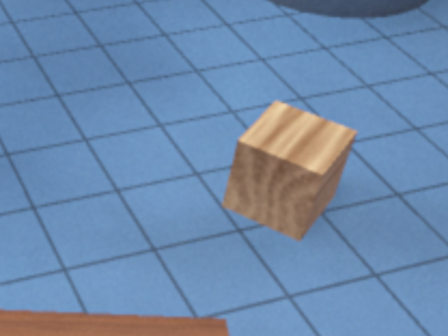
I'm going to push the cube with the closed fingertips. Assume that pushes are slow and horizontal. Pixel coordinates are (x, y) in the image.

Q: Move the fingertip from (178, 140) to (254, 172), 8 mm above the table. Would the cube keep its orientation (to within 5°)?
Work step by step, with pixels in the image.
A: In the image, it goes mostly right.
The center of mass is at (287, 169). Projected to the push's height, it's at (283, 184).
The push's line passes through the center of mass.
Pushing right, through the center of mass, slides it with almost no turn.
Answer: Yes.
